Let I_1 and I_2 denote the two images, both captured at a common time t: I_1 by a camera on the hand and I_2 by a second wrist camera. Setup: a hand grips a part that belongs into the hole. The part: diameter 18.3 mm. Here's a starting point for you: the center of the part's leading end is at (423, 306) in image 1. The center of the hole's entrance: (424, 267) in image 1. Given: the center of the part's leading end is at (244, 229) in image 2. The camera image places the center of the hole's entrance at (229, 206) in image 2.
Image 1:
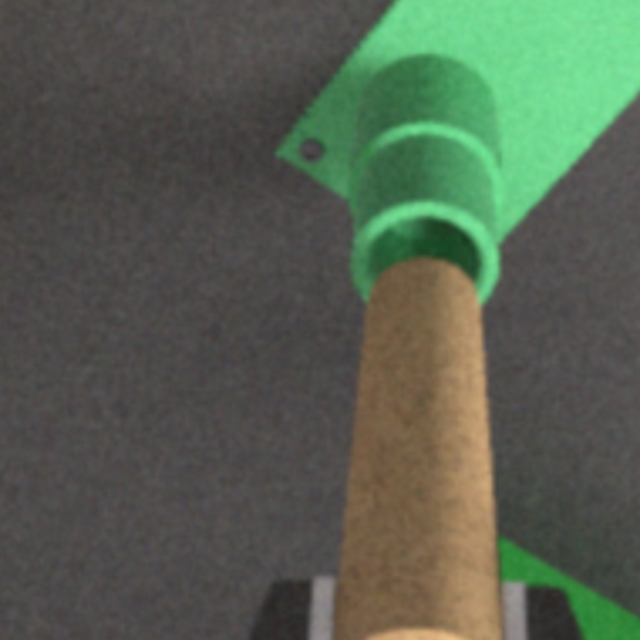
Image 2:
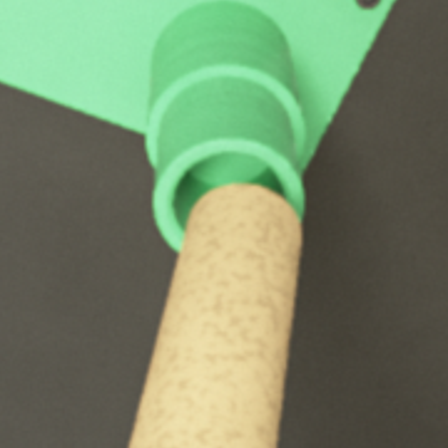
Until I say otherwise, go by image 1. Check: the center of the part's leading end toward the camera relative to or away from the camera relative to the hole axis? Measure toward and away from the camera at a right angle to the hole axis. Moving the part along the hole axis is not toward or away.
Away
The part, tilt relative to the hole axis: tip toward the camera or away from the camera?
Away
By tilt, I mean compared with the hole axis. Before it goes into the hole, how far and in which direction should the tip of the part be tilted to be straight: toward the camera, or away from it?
8° toward the camera
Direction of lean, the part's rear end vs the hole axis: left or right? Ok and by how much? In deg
0°
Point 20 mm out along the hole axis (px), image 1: (423, 338)
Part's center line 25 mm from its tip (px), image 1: (421, 383)
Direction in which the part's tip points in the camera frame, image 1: [-0.01, -0.43, 0.90]
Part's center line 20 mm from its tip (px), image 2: (230, 303)
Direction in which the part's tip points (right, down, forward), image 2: [0.13, -0.58, 0.80]
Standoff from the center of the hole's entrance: 8.2 mm
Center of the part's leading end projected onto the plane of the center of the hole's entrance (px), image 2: (243, 204)
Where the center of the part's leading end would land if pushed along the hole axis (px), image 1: (423, 279)
